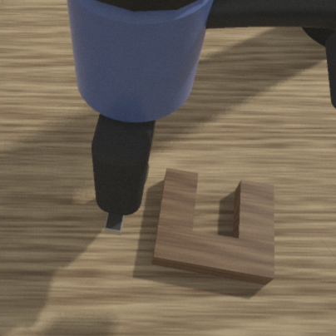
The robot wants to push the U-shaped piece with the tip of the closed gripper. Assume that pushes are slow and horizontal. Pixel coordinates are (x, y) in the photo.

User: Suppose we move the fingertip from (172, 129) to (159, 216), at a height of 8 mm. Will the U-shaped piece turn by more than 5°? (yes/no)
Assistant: yes
